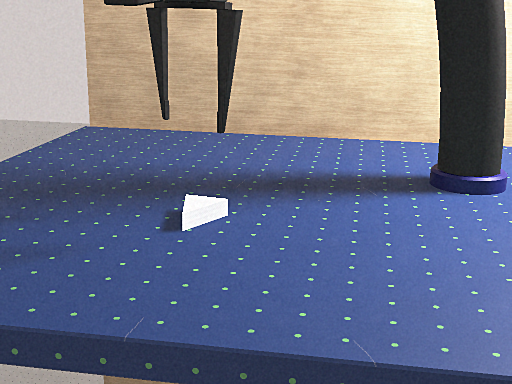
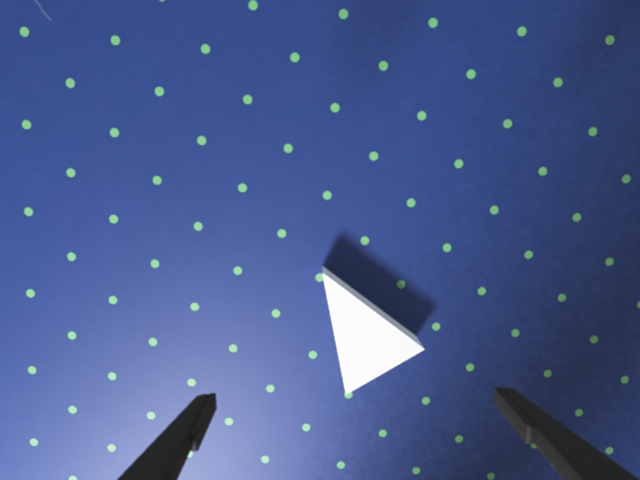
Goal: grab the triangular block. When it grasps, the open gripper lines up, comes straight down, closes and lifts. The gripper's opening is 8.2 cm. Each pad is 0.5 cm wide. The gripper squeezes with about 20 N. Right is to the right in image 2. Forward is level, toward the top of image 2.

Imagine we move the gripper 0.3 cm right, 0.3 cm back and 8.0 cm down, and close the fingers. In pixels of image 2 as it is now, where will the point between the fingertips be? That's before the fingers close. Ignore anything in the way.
(346, 314)

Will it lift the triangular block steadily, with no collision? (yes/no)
no

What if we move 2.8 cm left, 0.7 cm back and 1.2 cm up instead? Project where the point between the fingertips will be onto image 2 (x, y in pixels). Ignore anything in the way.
(256, 449)

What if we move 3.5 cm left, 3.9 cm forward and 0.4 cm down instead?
(235, 265)
